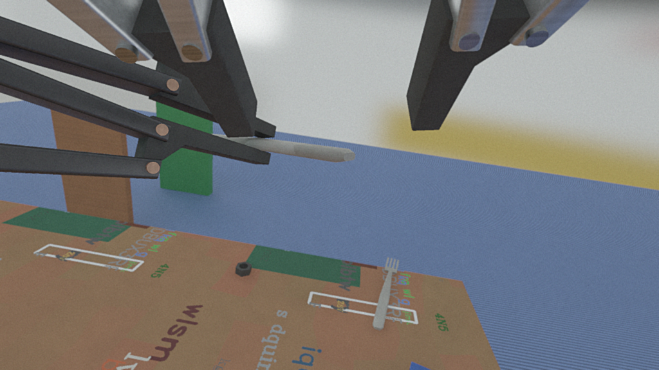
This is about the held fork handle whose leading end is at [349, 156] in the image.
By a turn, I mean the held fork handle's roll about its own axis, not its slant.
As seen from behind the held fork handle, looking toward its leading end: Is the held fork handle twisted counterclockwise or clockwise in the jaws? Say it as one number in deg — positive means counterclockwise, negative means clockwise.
-18
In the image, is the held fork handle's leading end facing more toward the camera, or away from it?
Toward
